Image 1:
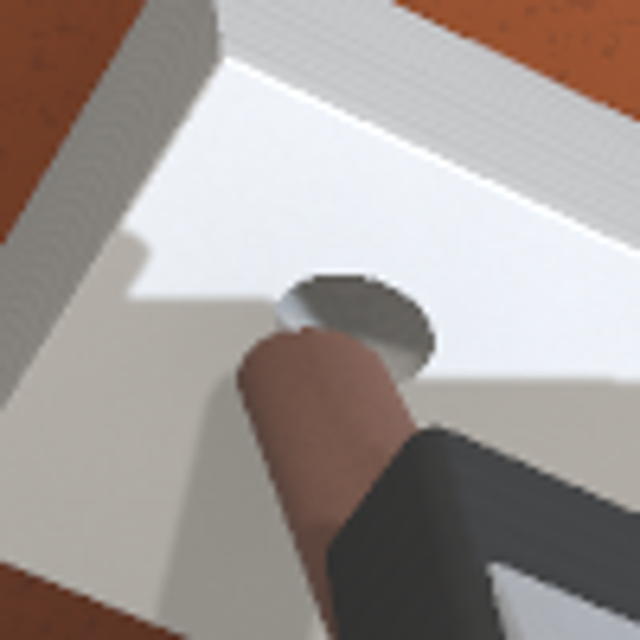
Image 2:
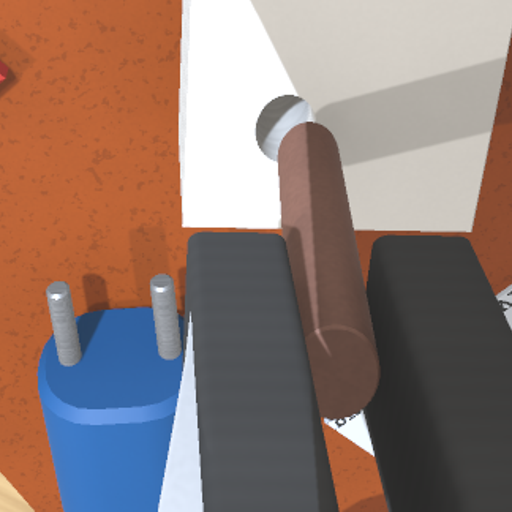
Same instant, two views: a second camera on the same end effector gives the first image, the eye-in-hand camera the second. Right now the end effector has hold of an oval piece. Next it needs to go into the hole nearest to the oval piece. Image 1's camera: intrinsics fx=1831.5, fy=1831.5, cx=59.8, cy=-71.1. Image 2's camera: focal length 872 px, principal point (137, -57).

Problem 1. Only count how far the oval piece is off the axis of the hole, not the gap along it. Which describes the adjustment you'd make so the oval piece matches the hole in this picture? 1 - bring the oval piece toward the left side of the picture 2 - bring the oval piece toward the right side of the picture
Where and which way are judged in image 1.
2
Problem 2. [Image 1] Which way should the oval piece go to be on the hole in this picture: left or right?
right
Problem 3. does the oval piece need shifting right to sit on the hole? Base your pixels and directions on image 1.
yes
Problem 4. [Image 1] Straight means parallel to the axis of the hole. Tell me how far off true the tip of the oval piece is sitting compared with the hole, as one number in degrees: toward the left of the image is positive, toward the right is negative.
8°
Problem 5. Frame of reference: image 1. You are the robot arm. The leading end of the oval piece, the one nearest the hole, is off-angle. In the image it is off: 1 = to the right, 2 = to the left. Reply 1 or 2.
2
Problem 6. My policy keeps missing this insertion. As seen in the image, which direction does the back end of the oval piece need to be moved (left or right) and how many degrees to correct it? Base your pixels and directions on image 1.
Left, 8 degrees
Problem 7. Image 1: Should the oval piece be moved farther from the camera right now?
No
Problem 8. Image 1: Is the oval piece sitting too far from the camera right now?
Yes
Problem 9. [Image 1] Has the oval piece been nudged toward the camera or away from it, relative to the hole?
Away from it
